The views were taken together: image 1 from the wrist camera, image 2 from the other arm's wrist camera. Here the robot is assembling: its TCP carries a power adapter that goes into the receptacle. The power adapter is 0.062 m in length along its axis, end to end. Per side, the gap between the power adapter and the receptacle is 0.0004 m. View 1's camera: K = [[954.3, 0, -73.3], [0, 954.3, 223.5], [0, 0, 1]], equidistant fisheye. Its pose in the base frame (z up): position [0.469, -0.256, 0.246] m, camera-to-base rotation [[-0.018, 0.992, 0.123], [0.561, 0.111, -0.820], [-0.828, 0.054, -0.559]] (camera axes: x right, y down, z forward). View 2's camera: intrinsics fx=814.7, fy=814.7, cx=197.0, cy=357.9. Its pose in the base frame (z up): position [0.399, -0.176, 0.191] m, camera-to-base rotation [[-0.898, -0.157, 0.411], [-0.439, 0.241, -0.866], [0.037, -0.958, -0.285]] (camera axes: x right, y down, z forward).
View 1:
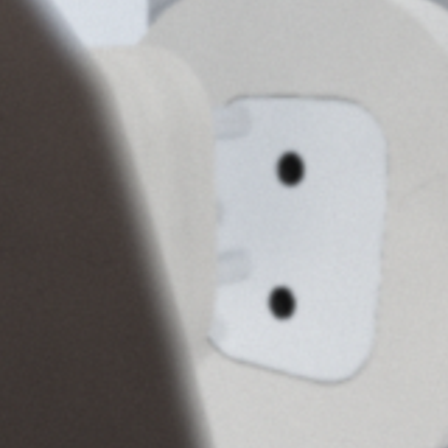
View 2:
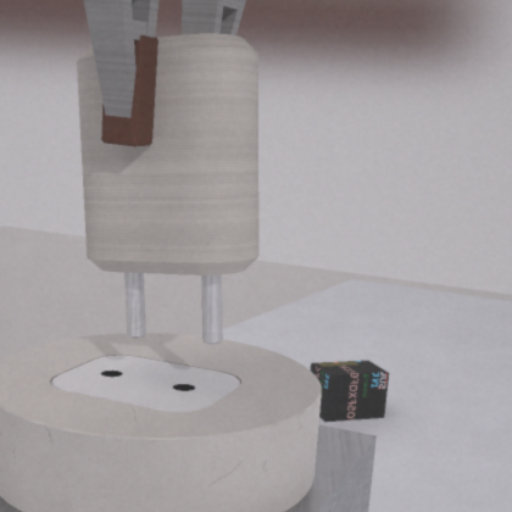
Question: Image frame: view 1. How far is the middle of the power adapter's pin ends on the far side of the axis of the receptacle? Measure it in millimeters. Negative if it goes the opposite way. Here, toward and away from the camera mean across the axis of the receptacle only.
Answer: -0.9
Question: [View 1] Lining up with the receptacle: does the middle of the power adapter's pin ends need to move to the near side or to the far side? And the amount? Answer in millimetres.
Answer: Far side, 0.9 mm
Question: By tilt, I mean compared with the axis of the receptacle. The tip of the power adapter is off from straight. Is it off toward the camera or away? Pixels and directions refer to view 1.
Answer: toward
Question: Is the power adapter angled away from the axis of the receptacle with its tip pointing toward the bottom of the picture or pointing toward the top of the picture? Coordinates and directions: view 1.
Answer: Up
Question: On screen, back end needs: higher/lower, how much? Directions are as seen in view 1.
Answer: Higher, 4°
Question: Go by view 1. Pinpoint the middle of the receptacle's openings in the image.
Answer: (286, 236)
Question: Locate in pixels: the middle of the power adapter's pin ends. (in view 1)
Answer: (243, 192)
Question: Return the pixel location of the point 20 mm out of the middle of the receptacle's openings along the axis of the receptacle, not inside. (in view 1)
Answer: (197, 246)
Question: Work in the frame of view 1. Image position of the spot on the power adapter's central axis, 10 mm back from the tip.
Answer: (193, 201)
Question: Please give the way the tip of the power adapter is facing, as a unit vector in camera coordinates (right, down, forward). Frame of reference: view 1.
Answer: [0.84, -0.13, 0.53]
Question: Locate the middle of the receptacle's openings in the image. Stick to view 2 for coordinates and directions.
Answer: (147, 380)
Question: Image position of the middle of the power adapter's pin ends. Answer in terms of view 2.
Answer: (173, 339)
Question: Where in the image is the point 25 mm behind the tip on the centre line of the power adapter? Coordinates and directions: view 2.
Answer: (170, 226)
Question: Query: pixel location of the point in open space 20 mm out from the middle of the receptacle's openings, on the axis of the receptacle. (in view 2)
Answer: (148, 295)
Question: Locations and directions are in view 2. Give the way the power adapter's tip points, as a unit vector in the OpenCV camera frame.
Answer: [0.02, 0.97, 0.23]
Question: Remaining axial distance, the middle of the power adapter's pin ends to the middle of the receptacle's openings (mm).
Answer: 10.7 mm
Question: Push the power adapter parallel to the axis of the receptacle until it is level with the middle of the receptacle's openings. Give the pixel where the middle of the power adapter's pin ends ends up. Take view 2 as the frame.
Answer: (172, 384)
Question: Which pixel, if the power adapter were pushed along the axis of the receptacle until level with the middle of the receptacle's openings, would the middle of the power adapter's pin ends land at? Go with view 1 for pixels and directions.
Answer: (288, 190)
